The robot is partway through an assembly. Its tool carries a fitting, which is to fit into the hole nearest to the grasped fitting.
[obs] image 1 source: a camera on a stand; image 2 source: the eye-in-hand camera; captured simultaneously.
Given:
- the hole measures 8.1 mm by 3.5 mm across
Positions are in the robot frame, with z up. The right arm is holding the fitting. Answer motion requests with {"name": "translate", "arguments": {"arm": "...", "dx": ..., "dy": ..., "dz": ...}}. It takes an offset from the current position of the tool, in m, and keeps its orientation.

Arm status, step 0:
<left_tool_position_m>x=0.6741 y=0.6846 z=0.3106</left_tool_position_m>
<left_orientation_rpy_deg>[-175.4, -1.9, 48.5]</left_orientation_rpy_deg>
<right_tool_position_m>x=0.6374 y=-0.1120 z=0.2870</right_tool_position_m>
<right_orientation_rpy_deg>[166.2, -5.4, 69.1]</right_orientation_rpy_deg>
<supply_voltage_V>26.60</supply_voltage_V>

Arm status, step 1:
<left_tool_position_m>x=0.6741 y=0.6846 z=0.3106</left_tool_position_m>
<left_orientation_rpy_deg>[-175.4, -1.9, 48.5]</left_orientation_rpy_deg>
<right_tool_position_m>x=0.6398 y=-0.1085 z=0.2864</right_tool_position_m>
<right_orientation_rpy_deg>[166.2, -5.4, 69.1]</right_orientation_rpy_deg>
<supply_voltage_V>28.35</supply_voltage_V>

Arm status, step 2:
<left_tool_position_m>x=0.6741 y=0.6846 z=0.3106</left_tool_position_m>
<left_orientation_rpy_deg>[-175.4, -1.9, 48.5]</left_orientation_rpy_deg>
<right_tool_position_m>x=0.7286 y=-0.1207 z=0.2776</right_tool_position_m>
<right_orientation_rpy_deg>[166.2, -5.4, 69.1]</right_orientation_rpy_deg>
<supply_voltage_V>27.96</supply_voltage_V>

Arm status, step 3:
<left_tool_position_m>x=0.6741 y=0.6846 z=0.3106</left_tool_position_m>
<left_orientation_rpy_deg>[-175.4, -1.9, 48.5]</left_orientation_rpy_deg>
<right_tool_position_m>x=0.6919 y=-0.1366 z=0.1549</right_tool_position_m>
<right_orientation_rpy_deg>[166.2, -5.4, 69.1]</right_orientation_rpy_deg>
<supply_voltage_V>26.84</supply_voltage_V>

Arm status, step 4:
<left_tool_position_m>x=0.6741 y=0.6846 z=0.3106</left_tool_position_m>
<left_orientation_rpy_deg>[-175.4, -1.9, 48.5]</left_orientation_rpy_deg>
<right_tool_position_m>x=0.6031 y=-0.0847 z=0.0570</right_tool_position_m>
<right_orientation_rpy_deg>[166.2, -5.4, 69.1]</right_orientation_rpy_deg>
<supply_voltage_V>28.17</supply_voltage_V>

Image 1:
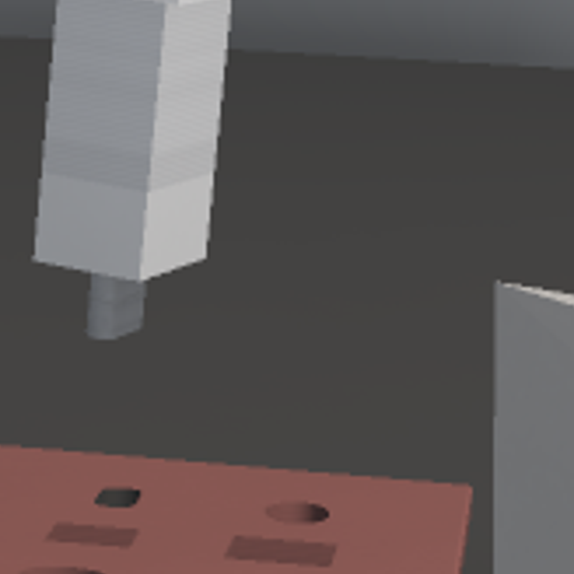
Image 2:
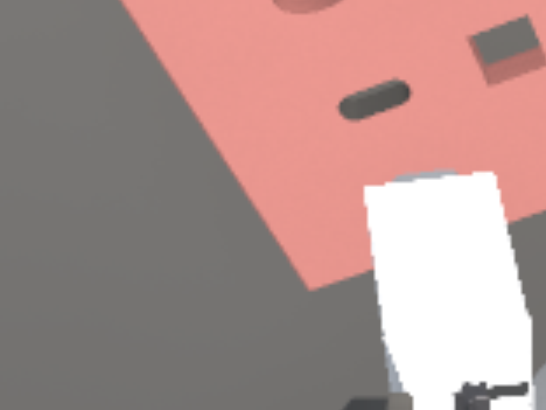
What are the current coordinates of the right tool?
x=0.6031 y=-0.0847 z=0.0570

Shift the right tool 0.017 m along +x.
{"name": "translate", "arguments": {"arm": "right", "dx": 0.0170, "dy": 0.0000, "dz": 0.0000}}

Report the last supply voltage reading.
28.17 V
